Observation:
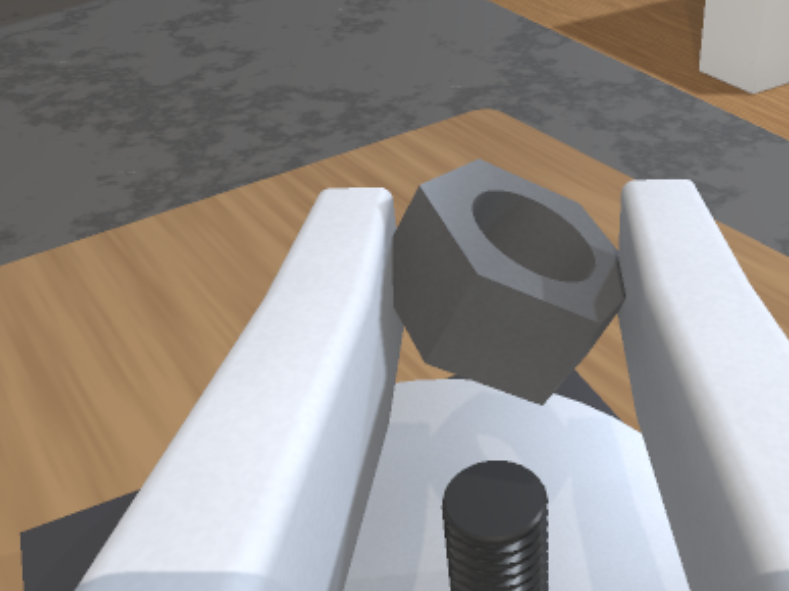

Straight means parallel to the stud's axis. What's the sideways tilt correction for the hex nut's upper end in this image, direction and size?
Left, 29°

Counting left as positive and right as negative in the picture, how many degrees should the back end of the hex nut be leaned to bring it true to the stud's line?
29°

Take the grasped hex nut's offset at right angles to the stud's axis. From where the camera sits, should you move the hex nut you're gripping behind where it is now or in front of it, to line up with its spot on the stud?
Behind

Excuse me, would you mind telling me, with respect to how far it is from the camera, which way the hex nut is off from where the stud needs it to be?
Too near the camera

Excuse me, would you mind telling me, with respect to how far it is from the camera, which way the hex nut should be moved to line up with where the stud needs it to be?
Farther from the camera
